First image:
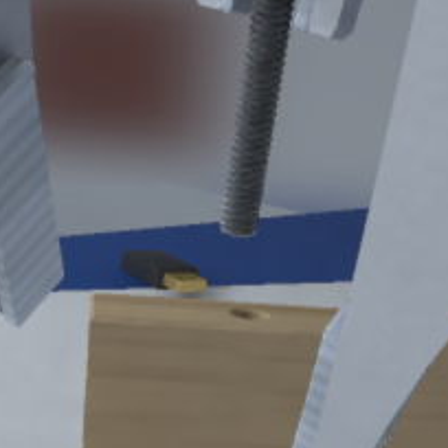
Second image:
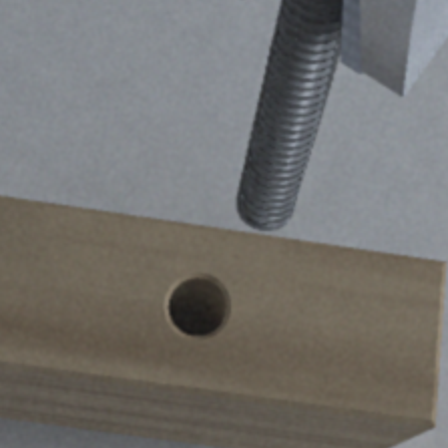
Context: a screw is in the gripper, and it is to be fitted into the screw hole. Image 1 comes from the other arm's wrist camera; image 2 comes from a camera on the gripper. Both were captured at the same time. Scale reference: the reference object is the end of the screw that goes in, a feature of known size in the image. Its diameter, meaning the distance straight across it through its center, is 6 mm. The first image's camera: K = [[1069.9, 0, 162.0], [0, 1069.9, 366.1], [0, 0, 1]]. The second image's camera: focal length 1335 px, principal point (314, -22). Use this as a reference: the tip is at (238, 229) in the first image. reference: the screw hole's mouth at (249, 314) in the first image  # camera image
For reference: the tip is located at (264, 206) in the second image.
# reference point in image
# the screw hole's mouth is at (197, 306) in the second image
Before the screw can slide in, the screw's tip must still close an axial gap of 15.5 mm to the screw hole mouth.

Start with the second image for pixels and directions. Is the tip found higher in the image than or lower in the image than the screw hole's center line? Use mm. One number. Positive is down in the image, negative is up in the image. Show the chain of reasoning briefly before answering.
Tip at (264, 206), screw hole at (197, 306)
Gap along the axis ≈ 15.5 mm
Pushed straight in, it lands at (247, 243)
Its miss has a component of 64.6 px up in the image
Scale that way ≈ 9.29 px/mm
Offset = 64.6 / 9.29 = 7.0 mm
So: -7.0
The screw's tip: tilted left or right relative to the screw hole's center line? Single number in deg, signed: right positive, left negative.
-1
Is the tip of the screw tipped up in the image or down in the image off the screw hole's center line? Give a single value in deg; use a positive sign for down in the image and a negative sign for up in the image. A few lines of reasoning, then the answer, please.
Tip at (264, 206)
30 mm back along its center line: (314, 15)
If it were straight, that would be at (308, 109)
The difference has a component of 100.0 px up in the image
At about 11.65 px/mm, that's 100.0 / 11.65 = 8.6 mm
Its top leans asin(8.6 / 30) = 17° that way, so its tip points down in the image
So: +17
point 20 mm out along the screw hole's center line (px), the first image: (262, 195)
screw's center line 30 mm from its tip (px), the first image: (268, 39)
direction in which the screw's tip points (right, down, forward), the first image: [-0.10, 0.82, 0.56]
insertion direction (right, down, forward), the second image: [-0.15, 0.41, 0.90]
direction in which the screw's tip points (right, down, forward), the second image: [-0.16, 0.65, 0.74]
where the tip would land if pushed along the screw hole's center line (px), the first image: (228, 324)
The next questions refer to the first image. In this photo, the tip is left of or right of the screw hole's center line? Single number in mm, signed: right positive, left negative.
-3.2
